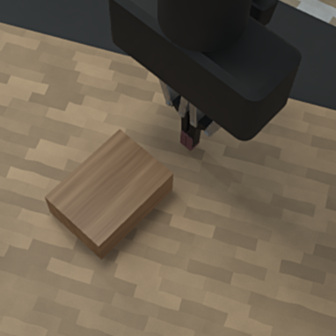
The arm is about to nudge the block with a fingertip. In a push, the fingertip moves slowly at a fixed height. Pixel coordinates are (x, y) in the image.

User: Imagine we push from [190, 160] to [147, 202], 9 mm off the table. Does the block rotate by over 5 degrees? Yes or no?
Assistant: Yes
